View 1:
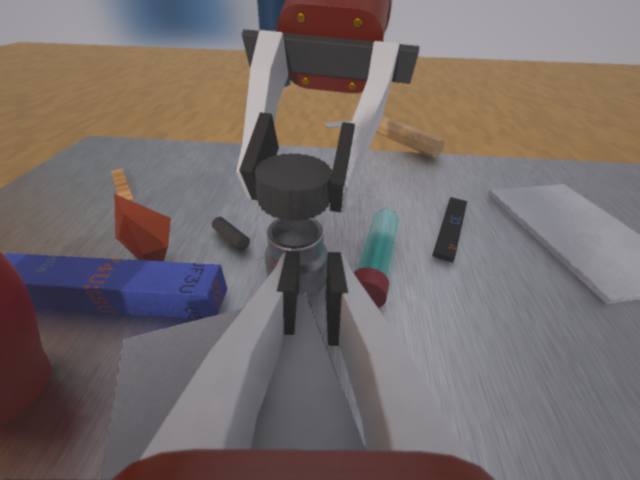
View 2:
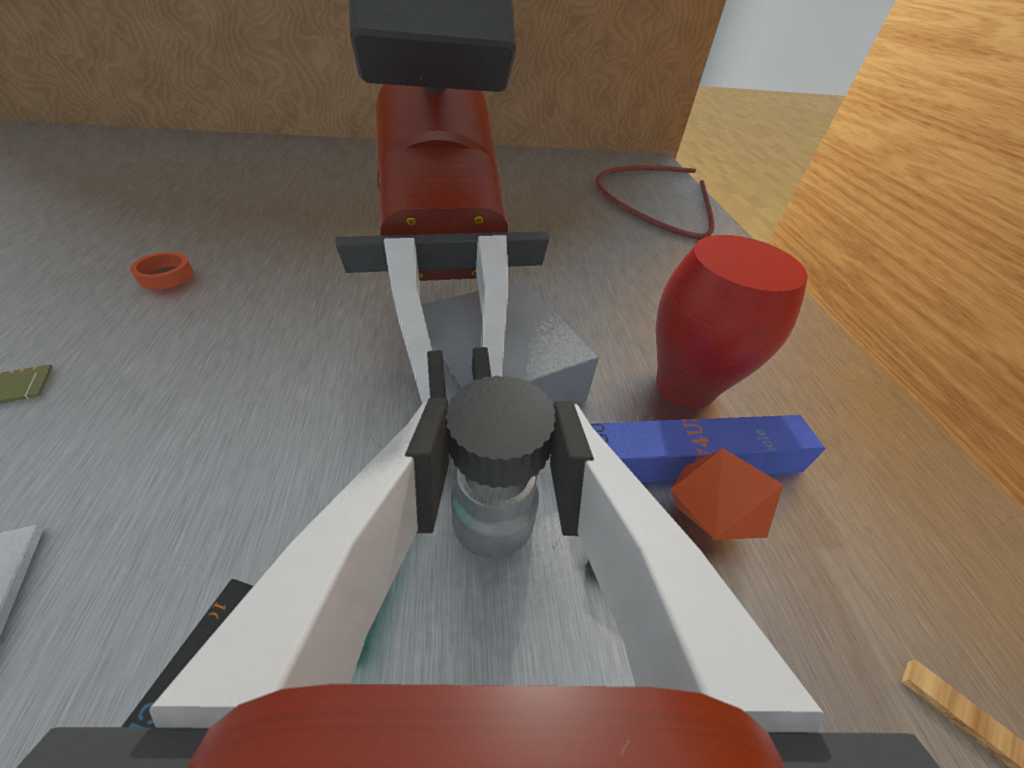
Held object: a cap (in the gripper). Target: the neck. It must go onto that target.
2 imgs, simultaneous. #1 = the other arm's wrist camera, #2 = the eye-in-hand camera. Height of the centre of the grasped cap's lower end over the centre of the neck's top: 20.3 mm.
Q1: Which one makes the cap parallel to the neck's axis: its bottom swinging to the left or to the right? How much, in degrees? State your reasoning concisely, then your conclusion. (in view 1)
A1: Bottom at (294, 199)
10 mm back along its center line: (294, 182)
If it were straight, that would be at (293, 182)
The difference has a component of 0.7 px to the right
At about 2.0 px/mm, that's 0.7 / 2.0 = 0.4 mm
Its top leans asin(0.4 / 10) = 2° that way, so its bottom points to the left
Answer: right, 2°

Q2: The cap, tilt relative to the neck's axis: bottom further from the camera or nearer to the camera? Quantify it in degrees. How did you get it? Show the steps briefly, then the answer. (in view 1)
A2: Bottom at (294, 199)
10 mm back along its center line: (294, 182)
If it were straight, that would be at (293, 182)
The difference has a component of 0.1 px nearer to the camera
At about 1.02 px/mm, that's 0.1 / 1.02 = 0.1 mm
Its top leans asin(0.1 / 10) = 1° that way, so its bottom points further from the camera
Answer: further, 1°
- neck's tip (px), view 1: (295, 230)
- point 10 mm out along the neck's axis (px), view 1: (294, 216)
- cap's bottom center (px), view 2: (500, 443)
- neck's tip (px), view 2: (497, 471)
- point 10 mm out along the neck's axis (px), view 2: (498, 457)
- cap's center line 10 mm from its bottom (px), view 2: (500, 426)
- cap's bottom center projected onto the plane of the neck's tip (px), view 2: (497, 473)
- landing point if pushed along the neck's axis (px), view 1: (295, 229)
